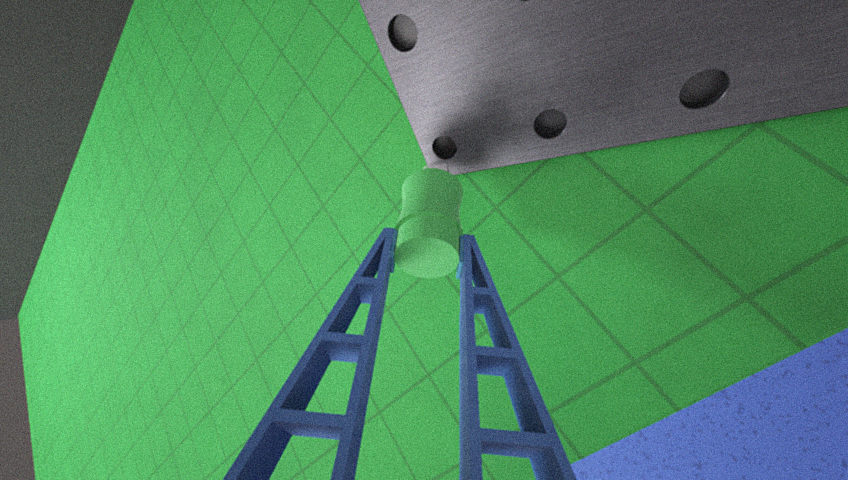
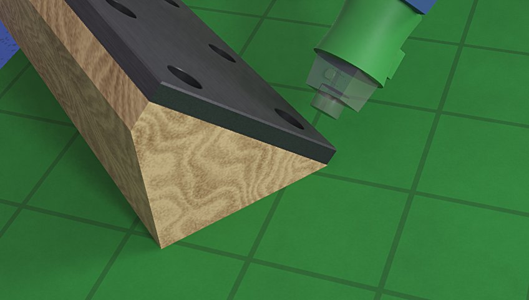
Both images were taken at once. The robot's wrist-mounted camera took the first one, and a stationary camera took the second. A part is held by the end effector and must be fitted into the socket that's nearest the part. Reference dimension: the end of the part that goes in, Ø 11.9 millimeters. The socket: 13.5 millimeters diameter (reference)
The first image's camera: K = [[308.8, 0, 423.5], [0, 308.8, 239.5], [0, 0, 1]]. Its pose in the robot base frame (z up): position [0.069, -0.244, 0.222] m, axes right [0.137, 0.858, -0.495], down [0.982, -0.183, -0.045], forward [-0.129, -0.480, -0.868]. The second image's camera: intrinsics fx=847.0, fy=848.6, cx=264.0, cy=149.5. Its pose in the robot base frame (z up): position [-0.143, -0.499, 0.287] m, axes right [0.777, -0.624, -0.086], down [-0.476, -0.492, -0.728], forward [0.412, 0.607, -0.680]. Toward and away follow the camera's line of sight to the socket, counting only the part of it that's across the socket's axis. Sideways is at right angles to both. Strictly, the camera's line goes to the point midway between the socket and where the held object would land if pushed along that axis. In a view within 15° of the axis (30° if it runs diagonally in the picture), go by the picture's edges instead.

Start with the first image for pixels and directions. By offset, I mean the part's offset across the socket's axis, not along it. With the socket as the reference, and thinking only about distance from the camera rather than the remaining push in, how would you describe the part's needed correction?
Closer to the camera
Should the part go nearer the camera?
Yes
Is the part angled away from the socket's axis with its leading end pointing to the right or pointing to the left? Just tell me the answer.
Left
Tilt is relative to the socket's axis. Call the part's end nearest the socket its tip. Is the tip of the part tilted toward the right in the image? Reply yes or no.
no
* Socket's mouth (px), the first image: (444, 148)
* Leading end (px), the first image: (434, 170)
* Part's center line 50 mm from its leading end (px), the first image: (428, 240)
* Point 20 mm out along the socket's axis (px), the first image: (432, 168)
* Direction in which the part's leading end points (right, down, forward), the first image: [0.07, -0.74, 0.67]
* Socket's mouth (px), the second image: (289, 118)
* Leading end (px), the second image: (323, 112)
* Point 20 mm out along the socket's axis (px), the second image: (319, 75)
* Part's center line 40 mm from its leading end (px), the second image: (375, 20)
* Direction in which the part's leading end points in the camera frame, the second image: [-0.49, 0.87, -0.01]
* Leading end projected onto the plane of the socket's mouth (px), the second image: (310, 131)
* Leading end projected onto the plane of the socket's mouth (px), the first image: (439, 162)
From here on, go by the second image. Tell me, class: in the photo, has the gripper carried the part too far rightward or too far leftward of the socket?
It has carried it too far rightward.
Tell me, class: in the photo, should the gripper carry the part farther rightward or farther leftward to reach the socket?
It should carry it farther leftward.
